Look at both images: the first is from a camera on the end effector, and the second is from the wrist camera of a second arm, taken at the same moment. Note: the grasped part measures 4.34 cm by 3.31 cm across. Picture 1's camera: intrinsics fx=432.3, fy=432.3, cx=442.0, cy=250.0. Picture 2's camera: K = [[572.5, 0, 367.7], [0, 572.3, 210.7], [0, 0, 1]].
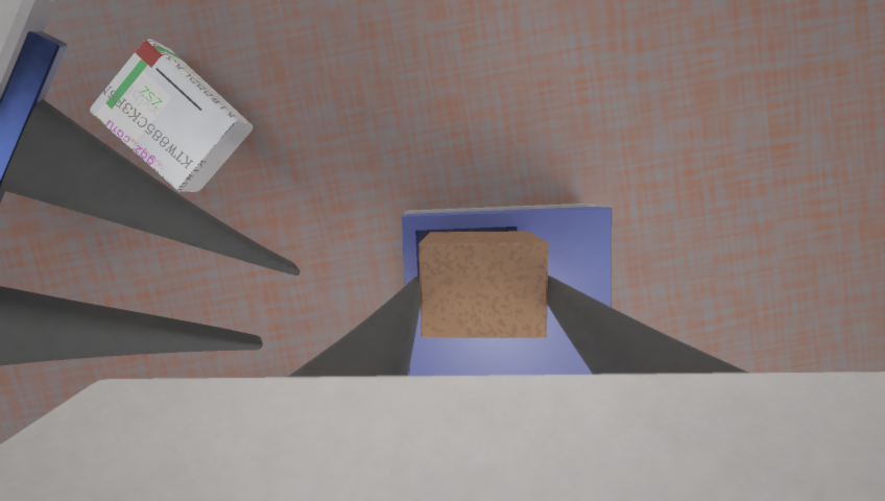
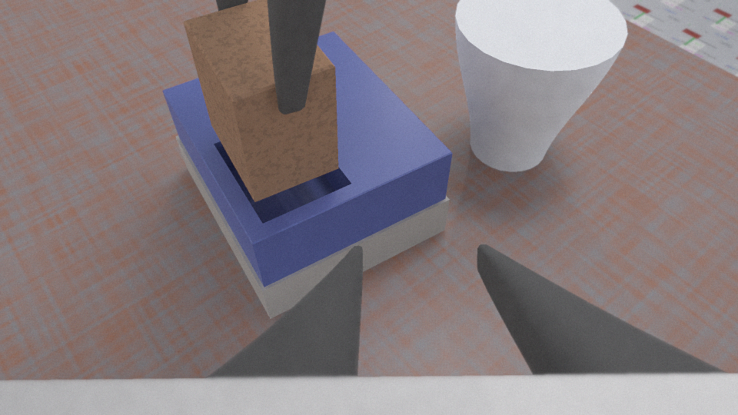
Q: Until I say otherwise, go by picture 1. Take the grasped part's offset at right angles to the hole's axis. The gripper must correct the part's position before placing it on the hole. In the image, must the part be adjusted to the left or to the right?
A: To the left
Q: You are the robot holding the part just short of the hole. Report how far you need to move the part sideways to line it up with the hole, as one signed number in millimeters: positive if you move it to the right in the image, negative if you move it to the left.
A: -5.0 mm
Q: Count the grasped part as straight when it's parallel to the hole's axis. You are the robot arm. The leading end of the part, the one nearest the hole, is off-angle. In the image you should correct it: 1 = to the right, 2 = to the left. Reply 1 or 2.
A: 2
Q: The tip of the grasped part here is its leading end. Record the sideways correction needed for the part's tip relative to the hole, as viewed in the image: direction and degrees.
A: Left, 2.2°
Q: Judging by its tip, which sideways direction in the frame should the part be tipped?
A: Left
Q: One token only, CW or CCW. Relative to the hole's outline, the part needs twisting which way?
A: CCW
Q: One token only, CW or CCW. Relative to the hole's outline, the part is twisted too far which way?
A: CW
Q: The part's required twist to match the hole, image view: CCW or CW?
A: CCW
